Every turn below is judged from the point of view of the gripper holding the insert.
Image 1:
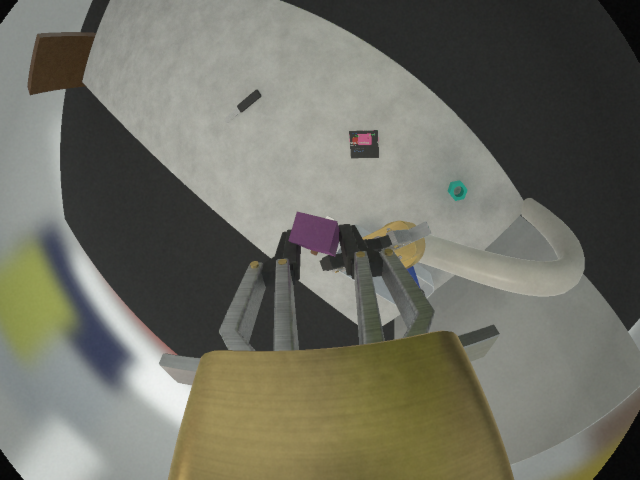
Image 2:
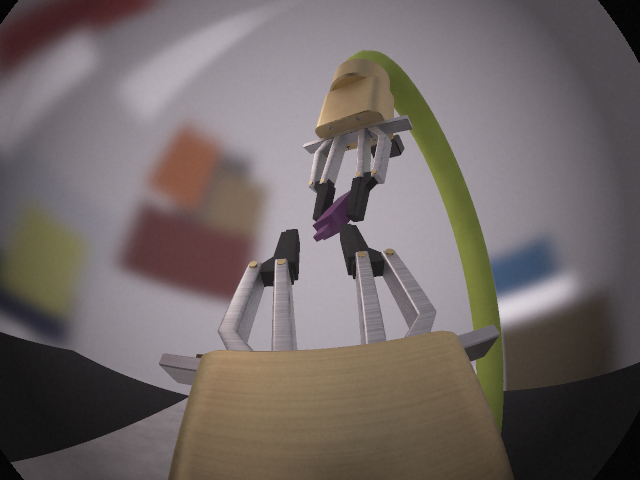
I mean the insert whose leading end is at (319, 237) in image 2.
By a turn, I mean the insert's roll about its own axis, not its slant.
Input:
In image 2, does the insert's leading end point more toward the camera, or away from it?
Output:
Toward

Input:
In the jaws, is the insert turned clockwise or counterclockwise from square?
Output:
Clockwise
